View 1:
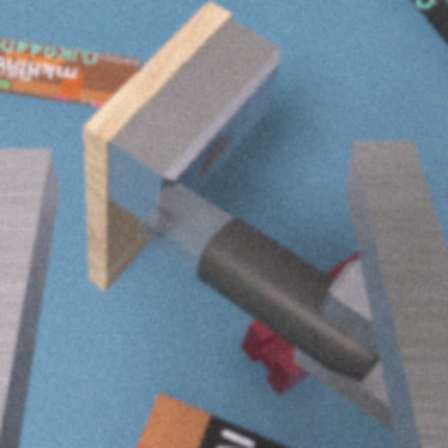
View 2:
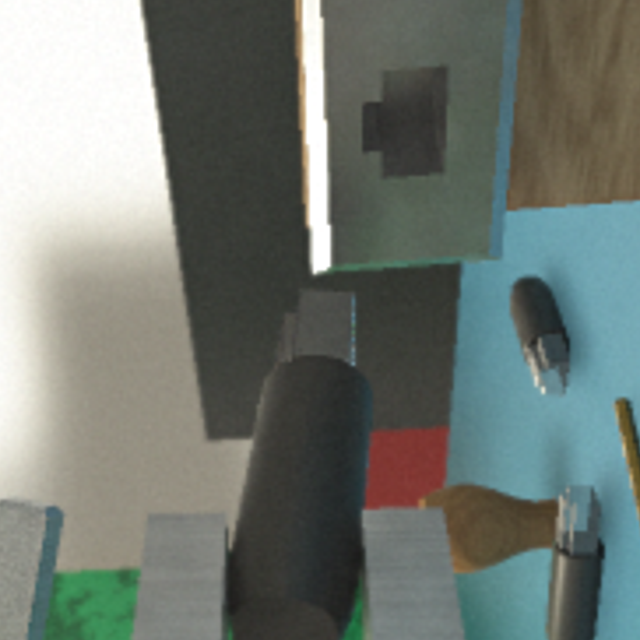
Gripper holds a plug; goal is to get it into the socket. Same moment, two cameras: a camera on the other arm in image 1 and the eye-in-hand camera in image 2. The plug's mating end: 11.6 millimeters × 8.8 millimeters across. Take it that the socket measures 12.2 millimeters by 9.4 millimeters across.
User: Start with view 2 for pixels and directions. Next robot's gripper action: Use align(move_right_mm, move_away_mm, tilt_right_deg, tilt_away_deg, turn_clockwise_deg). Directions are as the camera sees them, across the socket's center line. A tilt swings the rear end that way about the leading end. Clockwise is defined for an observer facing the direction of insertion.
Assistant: align(13.1, -23.3, 7, -2, -2)
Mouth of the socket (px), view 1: (214, 155)
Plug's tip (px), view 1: (159, 208)
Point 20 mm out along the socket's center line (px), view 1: (288, 202)
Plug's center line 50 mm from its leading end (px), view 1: (373, 351)
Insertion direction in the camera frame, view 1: [-0.79, -0.53, 0.30]
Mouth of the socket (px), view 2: (414, 123)
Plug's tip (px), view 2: (327, 329)
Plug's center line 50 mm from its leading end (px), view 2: (285, 628)
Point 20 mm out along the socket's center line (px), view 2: (432, 204)
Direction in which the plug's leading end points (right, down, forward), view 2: [0.15, -0.72, 0.67]
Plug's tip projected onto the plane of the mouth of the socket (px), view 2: (327, 321)
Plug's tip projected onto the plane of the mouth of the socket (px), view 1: (152, 203)
